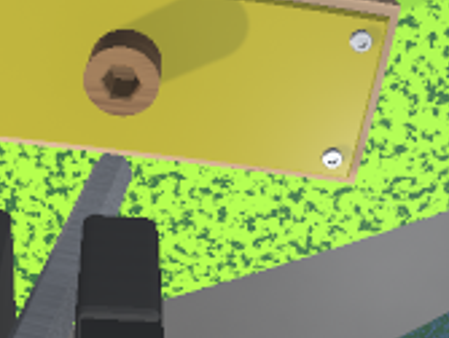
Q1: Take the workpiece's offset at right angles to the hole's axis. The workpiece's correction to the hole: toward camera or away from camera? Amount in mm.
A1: Toward camera, 8 mm.

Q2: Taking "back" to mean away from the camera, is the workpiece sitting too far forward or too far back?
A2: too far back

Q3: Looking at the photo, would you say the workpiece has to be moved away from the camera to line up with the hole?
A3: No

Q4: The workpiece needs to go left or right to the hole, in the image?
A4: Left

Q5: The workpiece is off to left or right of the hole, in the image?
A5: Right

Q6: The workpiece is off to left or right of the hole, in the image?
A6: Right

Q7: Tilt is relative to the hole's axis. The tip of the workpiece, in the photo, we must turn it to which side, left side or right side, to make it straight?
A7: left
